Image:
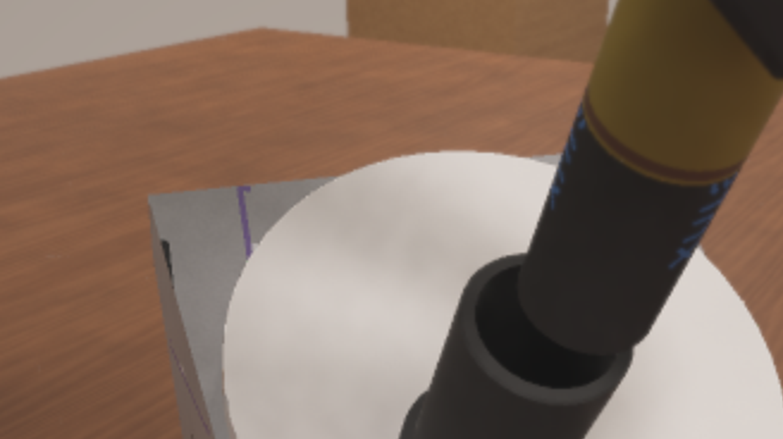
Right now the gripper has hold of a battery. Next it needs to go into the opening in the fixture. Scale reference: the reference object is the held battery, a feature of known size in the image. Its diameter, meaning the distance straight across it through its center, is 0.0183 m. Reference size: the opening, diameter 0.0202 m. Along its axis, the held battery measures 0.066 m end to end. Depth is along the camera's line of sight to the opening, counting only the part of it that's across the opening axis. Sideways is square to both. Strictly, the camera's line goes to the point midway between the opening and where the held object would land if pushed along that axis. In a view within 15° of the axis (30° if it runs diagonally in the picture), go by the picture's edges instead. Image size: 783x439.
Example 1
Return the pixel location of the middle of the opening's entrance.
[548, 324]
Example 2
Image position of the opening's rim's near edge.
[520, 378]
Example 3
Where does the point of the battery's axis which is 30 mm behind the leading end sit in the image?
[673, 106]
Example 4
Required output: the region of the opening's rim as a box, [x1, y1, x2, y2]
[474, 263, 620, 388]
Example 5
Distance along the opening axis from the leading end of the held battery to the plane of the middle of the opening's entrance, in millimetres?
6 mm
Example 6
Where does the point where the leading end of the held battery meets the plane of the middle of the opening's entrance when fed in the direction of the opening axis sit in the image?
[570, 328]
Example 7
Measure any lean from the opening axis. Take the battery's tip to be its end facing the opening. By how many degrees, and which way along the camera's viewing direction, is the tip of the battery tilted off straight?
2° toward the camera
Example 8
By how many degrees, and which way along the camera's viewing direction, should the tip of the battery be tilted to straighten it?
2° away from the camera
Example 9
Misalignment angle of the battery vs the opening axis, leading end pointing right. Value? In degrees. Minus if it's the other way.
2
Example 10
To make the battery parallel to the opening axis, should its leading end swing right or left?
Left
